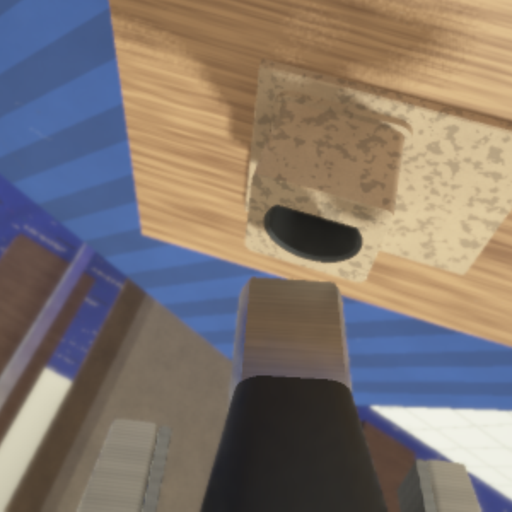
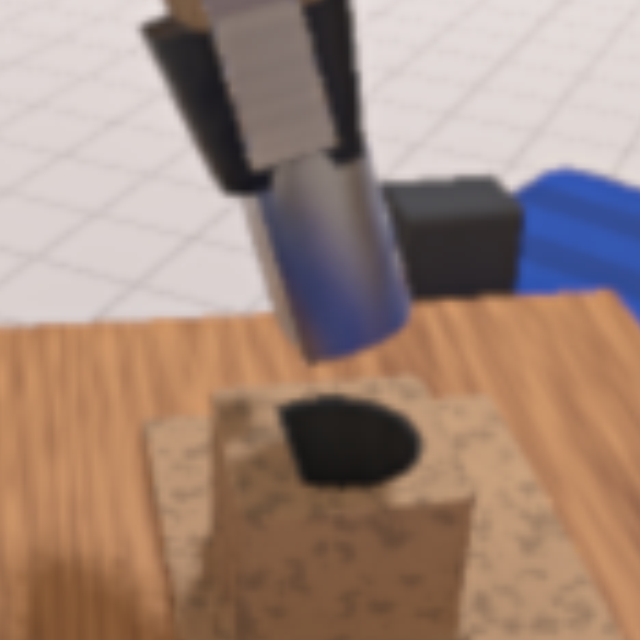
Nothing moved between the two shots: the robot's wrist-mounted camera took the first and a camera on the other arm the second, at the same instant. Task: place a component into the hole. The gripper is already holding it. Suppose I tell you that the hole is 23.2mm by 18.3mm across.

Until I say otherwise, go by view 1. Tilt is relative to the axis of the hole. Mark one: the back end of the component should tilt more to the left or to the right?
left
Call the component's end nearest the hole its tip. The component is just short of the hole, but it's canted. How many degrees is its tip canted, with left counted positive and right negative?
+12°
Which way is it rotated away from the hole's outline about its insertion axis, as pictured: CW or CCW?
CCW
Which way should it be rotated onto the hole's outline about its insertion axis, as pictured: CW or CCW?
CW
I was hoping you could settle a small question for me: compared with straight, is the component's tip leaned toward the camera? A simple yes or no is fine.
No
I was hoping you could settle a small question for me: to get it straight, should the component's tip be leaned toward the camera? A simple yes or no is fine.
Yes
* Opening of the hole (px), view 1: [312, 233]
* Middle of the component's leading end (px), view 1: [290, 299]
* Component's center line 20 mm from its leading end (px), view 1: [290, 385]
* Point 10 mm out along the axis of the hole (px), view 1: [302, 268]
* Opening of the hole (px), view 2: [338, 440]
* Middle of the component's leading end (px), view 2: [335, 332]
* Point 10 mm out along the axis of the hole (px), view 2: [342, 382]
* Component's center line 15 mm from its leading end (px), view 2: [306, 233]
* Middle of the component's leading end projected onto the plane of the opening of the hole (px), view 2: [328, 444]
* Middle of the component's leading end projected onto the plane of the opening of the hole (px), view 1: [309, 228]
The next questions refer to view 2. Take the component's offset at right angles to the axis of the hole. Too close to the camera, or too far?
Too close.
